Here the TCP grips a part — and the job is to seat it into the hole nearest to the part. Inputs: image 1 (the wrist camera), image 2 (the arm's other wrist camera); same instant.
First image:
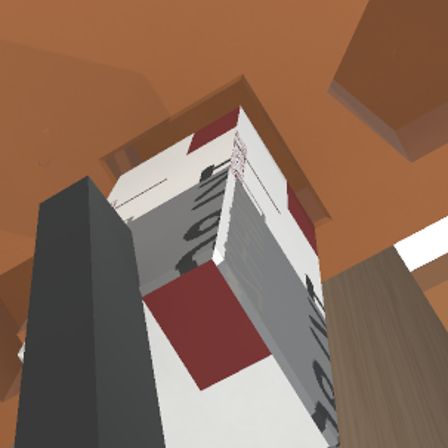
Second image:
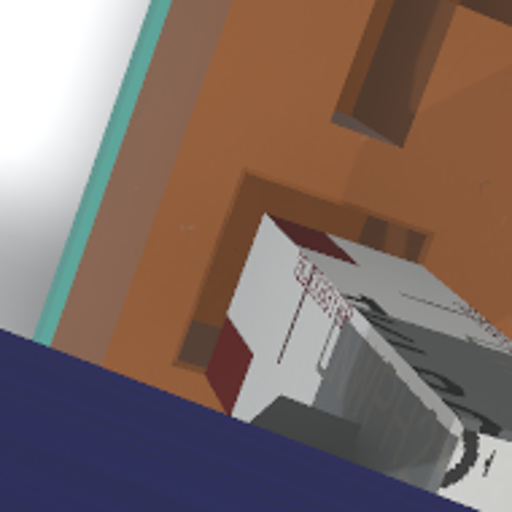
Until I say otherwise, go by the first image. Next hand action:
It's lined up and straight, so push it straight in.
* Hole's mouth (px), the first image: (213, 189)
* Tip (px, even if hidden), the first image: (216, 199)
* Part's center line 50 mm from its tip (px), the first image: (191, 319)
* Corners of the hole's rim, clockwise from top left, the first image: (103, 161), (241, 80), (325, 217), (186, 293)
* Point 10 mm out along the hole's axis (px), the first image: (209, 206)
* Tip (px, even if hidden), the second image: (313, 317)
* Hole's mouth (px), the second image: (305, 298)
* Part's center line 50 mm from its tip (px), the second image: (444, 473)
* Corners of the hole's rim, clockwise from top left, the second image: (246, 173), (428, 236), (359, 414), (177, 361)
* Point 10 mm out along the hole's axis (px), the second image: (325, 320)
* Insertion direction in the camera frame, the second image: [-0.33, -0.29, 0.90]
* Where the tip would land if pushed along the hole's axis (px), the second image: (300, 302)
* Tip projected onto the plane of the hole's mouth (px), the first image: (218, 188)
